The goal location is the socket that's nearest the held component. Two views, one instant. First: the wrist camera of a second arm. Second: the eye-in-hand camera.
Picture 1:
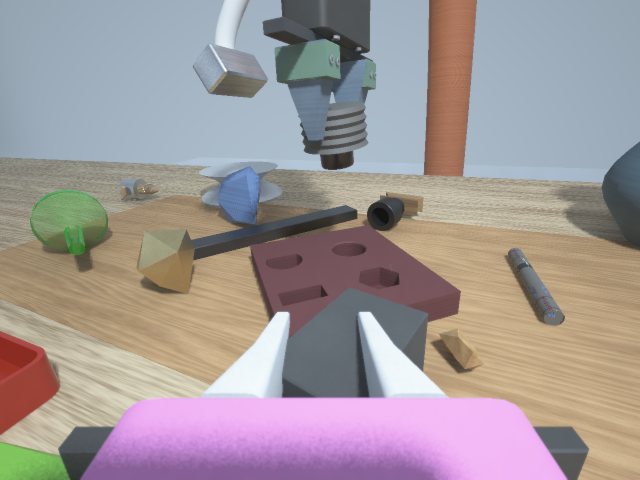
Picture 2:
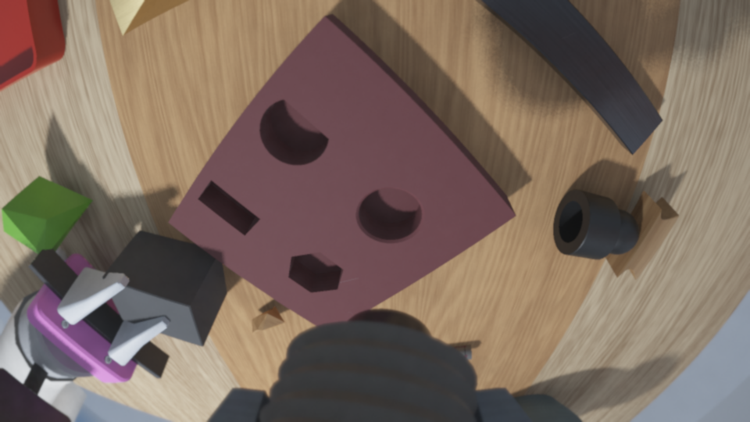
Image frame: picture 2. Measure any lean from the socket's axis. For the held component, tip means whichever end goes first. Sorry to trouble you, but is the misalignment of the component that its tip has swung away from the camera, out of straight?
Yes
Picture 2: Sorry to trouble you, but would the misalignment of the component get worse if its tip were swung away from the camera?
Yes
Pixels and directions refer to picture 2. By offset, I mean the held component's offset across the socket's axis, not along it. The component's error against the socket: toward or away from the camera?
Toward
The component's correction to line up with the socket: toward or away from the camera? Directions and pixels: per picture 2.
Away
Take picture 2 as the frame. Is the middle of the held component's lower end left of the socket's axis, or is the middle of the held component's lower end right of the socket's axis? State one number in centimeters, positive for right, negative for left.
0.07
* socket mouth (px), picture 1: (348, 248)
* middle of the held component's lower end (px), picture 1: (337, 165)
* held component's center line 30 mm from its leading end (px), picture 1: (332, 119)
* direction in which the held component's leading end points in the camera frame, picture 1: [0.13, 0.88, 0.46]
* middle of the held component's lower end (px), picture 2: (387, 337)
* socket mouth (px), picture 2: (390, 216)
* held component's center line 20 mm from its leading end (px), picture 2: (373, 407)
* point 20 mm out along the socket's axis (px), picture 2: (389, 250)
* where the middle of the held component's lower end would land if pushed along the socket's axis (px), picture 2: (392, 201)
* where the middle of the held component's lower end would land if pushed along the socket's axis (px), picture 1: (340, 246)
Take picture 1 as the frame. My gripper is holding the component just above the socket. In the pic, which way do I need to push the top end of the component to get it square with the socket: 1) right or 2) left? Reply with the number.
1
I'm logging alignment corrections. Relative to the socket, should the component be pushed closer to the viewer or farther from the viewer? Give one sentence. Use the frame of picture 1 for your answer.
It should be pushed closer to the viewer.
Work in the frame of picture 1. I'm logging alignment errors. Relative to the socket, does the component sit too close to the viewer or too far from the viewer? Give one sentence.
It sits too far from the viewer.
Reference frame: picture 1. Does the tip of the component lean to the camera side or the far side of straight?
It leans to the far side, by 5.4°.
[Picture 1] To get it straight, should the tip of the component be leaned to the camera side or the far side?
Lean it 5.4° to the camera side.
